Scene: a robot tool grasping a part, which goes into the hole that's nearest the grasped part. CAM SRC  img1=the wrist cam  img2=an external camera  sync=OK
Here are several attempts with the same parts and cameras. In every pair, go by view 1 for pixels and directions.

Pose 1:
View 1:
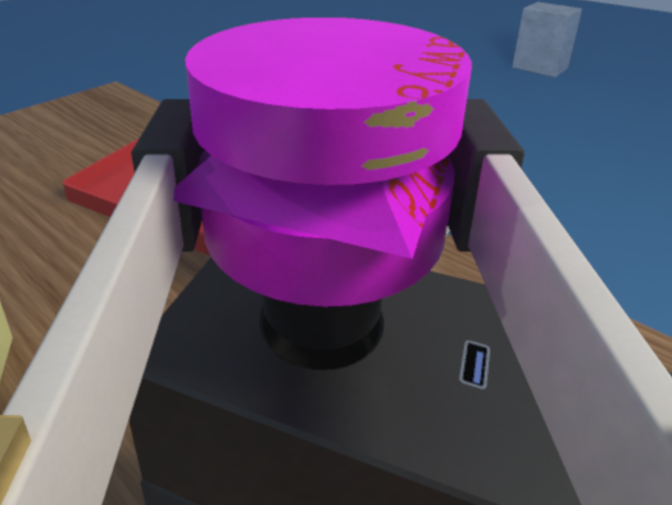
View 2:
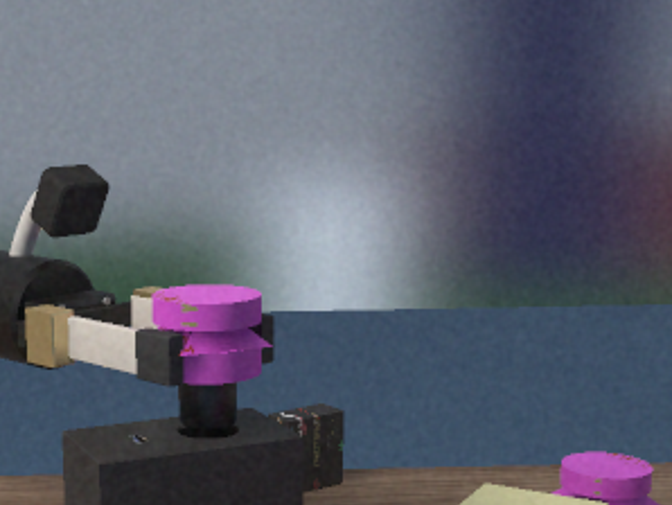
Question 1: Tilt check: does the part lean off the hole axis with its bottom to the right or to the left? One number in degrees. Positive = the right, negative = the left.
0
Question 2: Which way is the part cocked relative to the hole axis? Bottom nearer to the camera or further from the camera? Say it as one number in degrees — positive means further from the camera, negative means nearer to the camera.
0
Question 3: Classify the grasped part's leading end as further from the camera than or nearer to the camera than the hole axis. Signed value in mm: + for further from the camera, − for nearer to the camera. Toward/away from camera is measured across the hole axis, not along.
0
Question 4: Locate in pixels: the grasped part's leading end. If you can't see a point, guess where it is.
(321, 304)
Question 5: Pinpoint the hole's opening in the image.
(321, 318)
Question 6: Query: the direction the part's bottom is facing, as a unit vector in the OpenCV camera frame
[0.00, 0.89, 0.46]
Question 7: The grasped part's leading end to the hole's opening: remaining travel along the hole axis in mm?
5 mm

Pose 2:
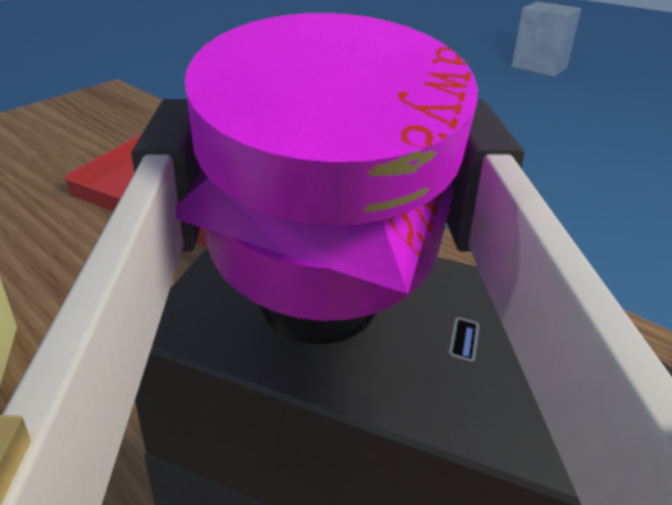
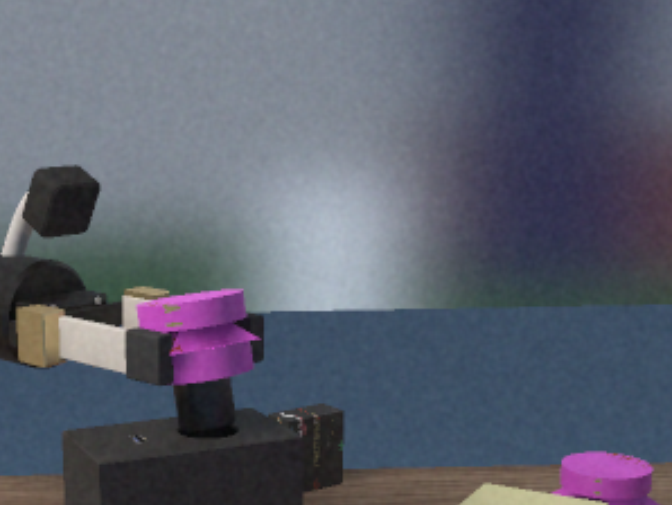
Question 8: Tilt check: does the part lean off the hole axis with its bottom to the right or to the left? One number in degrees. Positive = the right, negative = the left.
-1
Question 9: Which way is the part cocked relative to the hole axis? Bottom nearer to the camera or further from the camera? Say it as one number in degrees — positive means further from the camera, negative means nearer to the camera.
10
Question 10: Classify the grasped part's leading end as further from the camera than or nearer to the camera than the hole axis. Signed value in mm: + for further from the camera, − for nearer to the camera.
0
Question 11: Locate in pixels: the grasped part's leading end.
(318, 290)
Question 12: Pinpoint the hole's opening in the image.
(318, 297)
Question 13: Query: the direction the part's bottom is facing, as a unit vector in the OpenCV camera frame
[-0.02, 0.80, 0.60]
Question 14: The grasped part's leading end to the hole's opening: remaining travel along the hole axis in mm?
3 mm

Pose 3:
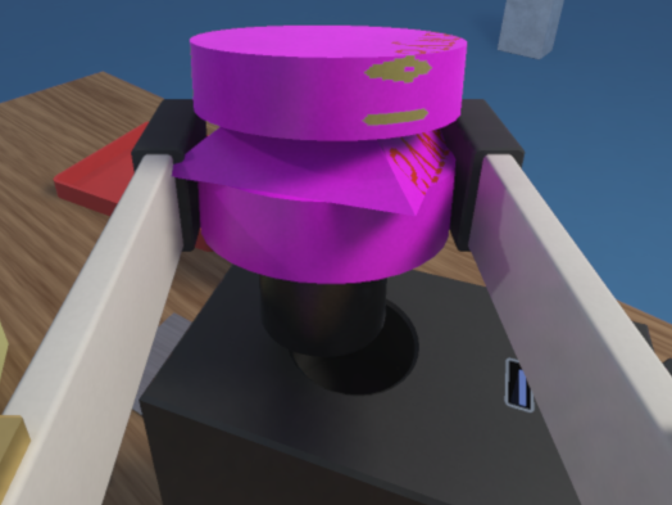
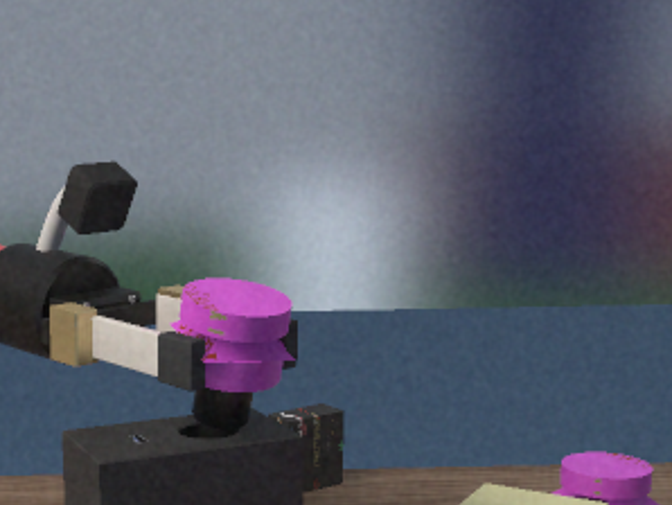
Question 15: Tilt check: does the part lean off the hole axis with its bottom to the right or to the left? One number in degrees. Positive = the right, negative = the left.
1
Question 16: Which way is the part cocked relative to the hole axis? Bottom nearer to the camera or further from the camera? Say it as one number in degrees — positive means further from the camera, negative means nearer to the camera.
-12
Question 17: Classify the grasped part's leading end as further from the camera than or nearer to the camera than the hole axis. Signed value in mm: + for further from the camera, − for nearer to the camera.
1
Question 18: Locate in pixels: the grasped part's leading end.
(322, 316)
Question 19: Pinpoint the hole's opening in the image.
(352, 336)
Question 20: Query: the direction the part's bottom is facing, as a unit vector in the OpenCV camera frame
[0.00, 0.96, 0.29]
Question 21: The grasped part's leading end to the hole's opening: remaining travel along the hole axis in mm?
6 mm

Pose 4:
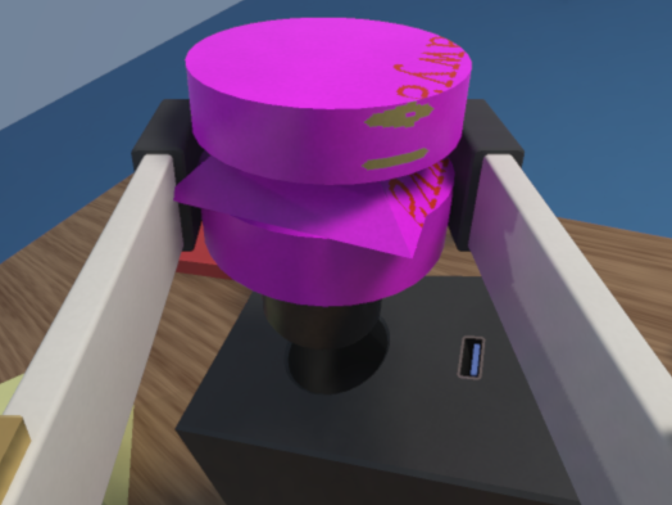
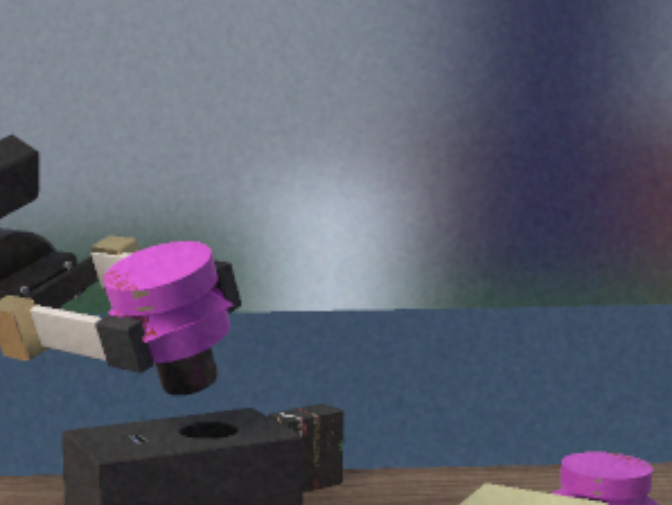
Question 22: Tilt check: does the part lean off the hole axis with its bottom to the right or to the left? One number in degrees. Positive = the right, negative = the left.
-18
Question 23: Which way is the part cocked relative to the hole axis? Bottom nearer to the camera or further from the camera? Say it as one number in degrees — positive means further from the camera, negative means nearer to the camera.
5
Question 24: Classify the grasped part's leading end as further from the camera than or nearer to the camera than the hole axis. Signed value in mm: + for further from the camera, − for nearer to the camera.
-10
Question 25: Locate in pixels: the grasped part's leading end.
(321, 304)
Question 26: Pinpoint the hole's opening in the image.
(335, 345)
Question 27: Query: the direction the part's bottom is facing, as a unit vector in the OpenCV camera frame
[0.00, 0.89, 0.46]
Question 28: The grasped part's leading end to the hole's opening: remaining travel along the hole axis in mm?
26 mm
